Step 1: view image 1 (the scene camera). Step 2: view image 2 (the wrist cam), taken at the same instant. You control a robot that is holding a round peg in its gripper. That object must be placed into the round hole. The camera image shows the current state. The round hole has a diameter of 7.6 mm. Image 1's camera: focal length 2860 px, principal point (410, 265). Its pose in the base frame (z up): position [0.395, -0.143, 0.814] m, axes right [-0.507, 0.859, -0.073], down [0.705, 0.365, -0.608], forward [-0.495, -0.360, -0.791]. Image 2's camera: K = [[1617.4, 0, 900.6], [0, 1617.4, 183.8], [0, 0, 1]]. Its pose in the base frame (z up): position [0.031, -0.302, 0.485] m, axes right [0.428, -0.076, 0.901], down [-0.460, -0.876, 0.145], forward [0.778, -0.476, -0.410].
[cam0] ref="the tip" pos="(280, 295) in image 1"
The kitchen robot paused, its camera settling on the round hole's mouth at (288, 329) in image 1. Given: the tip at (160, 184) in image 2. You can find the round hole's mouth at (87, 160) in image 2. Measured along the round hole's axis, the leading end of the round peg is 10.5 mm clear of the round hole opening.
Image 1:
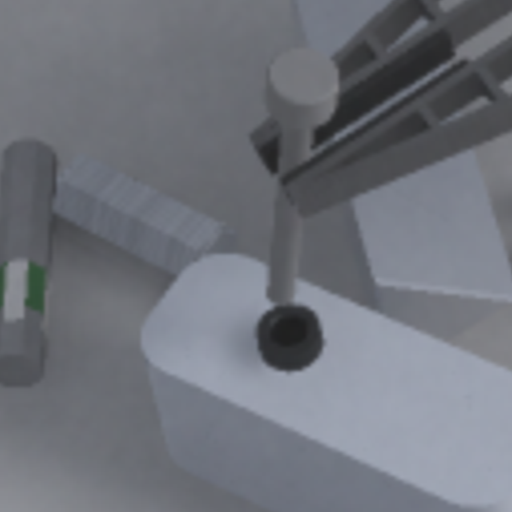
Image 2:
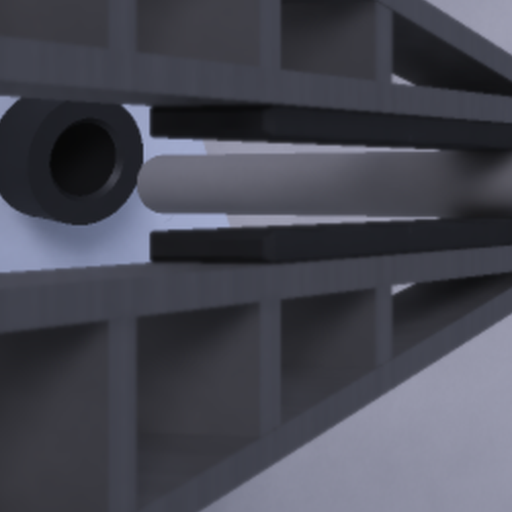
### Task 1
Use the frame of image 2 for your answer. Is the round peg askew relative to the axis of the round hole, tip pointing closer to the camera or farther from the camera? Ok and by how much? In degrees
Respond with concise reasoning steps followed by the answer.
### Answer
Tip at (160, 184)
30 mm back along its center line: (369, 184)
If it were straight, that would be at (392, 231)
The difference has a component of 29.1 px closer to the camera
At about 7.64 px/mm, that's 29.1 / 7.64 = 3.8 mm
Its tail end leans asin(3.8 / 30) = 7° that way, so its tip points farther from the camera
Answer: 7° farther

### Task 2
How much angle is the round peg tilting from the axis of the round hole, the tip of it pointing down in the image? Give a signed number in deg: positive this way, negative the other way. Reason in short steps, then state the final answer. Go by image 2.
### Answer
Tip at (160, 184)
30 mm back along its center line: (369, 184)
If it were straight, that would be at (392, 231)
The difference has a component of 41.4 px up in the image
At about 11.03 px/mm, that's 41.4 / 11.03 = 3.8 mm
Its tail end leans asin(3.8 / 30) = 7° that way, so its tip points down in the image
Answer: 7

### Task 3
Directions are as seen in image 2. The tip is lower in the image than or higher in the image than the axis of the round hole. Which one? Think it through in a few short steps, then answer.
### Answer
Tip at (160, 184), round hole at (87, 160)
Gap along the axis ≈ 10.5 mm
Pushed straight in, it lands at (86, 169)
Its miss has a component of 9.3 px down in the image
Scale that way ≈ 9.84 px/mm
Offset = 9.3 / 9.84 = 0.9 mm
Answer: lower
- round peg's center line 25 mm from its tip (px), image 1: (287, 226)
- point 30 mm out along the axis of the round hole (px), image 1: (272, 240)
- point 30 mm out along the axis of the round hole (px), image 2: (308, 204)
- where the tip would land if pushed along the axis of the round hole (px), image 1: (286, 326)
